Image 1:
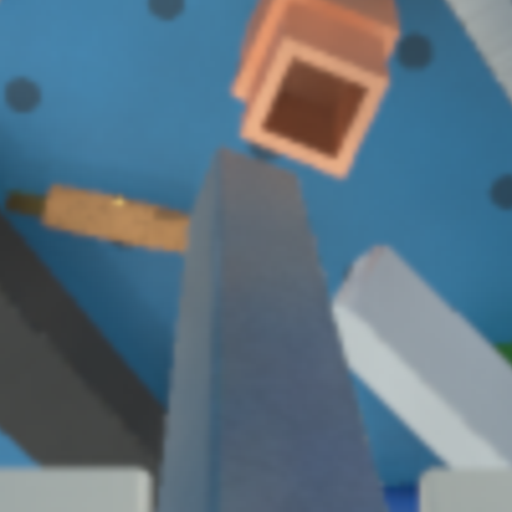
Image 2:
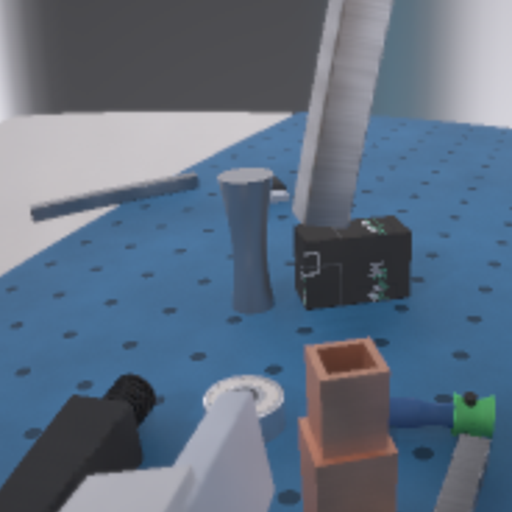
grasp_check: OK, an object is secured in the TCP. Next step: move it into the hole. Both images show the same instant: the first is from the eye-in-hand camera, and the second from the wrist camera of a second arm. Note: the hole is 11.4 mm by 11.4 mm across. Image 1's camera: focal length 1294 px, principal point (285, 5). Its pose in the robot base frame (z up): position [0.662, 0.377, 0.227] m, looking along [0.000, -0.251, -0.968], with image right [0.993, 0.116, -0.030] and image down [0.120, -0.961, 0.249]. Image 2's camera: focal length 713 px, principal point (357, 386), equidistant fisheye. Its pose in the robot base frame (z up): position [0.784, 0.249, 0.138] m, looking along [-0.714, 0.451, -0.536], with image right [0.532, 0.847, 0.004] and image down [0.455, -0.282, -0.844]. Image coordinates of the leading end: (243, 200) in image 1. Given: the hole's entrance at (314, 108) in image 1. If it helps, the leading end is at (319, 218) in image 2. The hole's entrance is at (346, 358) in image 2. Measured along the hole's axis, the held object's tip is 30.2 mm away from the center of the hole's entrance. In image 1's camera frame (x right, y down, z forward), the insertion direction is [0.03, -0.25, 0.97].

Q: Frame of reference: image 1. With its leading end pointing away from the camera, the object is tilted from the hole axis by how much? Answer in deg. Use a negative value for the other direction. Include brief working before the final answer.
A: If it were straight, the object would be seen about 23° from end-on
It's seen about 13° from end-on
Its tail end leans 23 - 13 = 10° closer to the camera, so its leading end points farther from the camera
Answer: 10
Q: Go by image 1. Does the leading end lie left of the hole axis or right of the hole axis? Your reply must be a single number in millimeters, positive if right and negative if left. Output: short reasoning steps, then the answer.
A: Leading end at (243, 200), hole at (314, 108)
Gap along the axis ≈ 30.2 mm
Pushed straight in, it lands at (256, 113)
Its miss has a component of 57.1 px left
Scale that way ≈ 7.32 px/mm
Offset = 57.1 / 7.32 = 7.8 mm
Answer: -7.8
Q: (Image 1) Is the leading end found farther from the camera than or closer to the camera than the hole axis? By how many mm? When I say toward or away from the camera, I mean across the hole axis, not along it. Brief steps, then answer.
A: Image 1: leading end at (243, 200), hole at (314, 108)
Image 2: leading end at (319, 218), hole at (346, 358)
Let g be the gap along the axis, d the offset away from image 1's camera, and s the offset to the right in image 1
s ≈ -7.8 mm
In image 1 it looks 10.7 mm out along the axis: 0.33 g + 0.94 d + 0.06 s = 10.7
In image 2 it looks 29.0 mm out along the axis: 0.86 g - 0.27 d - 0.42 s = 29.0
Solving: g = 30.3 mm, d = 1.2 mm
Answer: 1.2 mm farther
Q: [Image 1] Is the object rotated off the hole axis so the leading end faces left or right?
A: left
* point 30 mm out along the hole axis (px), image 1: (312, 194)
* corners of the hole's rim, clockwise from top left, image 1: (292, 55), (369, 88), (335, 160), (259, 128)
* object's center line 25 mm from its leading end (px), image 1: (247, 260)
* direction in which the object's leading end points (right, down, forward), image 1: [-0.05, -0.08, 1.00]
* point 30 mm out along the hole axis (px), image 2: (345, 228)
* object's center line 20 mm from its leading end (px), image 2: (336, 125)
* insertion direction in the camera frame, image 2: [0.00, 0.84, 0.54]
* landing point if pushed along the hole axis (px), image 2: (322, 345)
